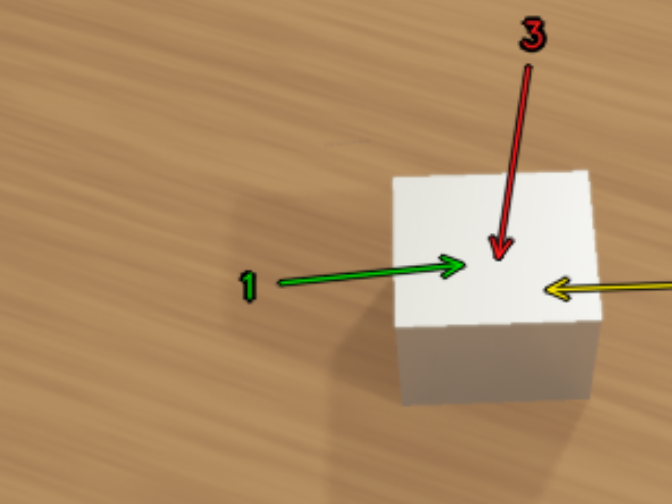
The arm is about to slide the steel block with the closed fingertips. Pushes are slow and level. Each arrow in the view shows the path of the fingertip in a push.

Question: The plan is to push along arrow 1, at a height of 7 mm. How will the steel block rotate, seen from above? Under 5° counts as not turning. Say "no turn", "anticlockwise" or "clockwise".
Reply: clockwise
